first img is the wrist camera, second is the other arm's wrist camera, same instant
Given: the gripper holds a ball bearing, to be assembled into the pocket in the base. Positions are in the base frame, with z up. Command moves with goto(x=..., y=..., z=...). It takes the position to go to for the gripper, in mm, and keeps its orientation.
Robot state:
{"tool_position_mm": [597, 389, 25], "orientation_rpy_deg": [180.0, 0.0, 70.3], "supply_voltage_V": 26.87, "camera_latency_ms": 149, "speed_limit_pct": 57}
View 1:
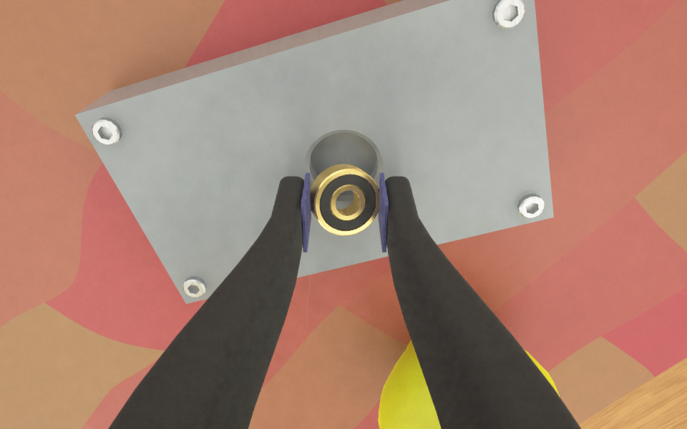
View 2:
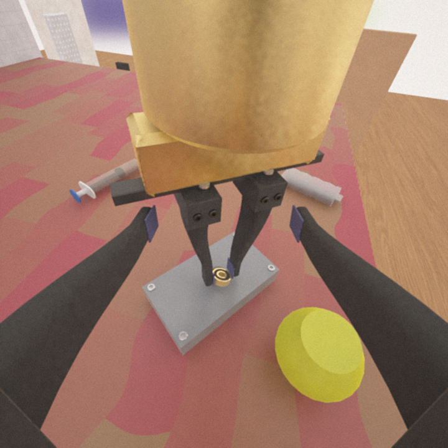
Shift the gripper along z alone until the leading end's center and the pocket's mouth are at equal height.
goto(x=597, y=389, z=21)

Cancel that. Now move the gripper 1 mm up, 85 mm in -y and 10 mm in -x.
goto(x=587, y=304, z=26)

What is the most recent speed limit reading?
57%
